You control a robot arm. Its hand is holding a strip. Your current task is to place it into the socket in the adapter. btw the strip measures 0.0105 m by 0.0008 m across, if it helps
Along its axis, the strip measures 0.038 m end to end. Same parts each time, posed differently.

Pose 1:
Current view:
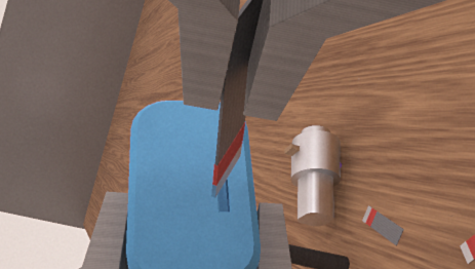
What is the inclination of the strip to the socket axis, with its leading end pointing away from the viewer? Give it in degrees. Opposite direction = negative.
0.0

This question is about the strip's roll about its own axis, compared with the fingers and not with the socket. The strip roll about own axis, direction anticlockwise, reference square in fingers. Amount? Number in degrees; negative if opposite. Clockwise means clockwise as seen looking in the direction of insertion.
-21.3

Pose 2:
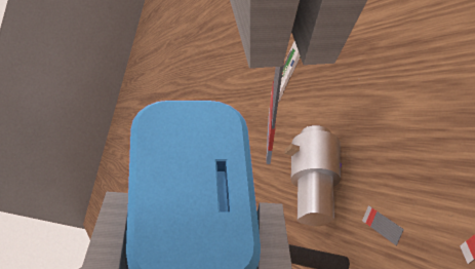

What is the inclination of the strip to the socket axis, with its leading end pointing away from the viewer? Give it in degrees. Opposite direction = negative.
0.5

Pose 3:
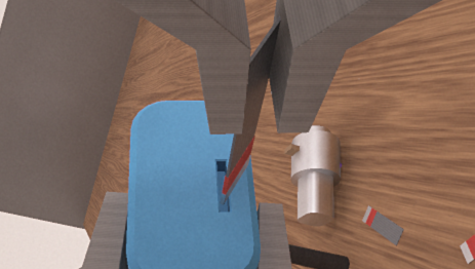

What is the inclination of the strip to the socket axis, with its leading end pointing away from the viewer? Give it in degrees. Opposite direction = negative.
2.0

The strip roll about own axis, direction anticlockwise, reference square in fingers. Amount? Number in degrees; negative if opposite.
-31.3

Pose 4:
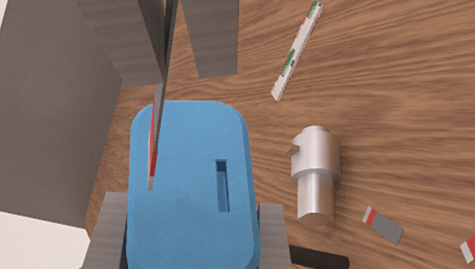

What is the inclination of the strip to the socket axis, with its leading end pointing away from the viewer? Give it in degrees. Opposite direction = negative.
-4.2

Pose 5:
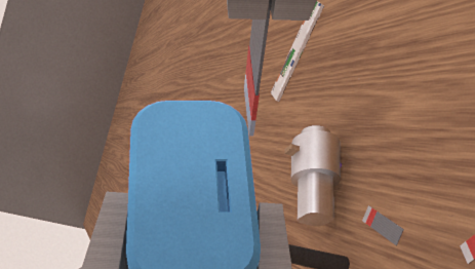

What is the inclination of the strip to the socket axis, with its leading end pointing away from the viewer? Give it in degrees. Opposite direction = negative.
0.8

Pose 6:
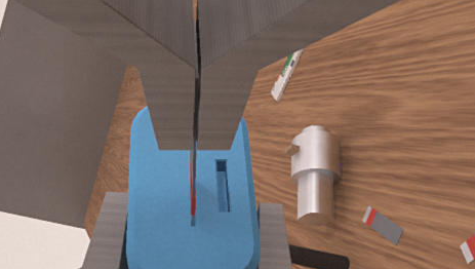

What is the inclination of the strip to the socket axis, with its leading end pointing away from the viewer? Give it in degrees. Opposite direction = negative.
0.0

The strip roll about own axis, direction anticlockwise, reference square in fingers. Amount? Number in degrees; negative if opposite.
0.0
